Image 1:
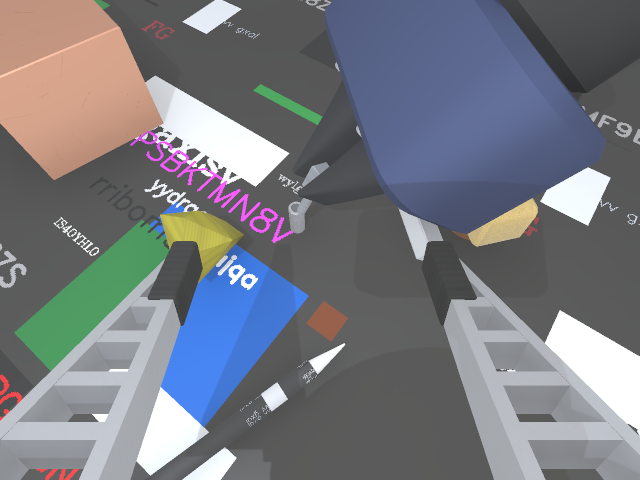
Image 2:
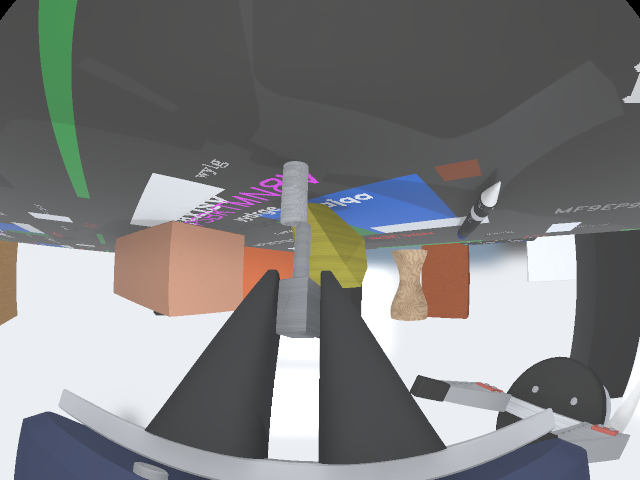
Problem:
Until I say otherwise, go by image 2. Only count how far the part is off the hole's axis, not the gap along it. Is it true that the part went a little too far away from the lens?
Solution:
No
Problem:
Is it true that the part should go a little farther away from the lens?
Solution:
Yes
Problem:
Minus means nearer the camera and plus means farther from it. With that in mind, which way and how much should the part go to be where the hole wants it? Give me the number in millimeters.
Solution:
+2.3 mm
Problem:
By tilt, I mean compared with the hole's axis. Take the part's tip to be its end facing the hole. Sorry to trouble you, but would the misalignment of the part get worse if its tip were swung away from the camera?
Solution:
Yes
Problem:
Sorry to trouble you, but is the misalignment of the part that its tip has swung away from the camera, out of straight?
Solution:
Yes
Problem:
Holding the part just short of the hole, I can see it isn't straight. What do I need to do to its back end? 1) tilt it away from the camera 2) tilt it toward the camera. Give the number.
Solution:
1
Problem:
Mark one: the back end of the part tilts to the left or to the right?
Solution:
left
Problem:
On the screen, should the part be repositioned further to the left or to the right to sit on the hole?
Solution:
It should be repositioned further to the left.
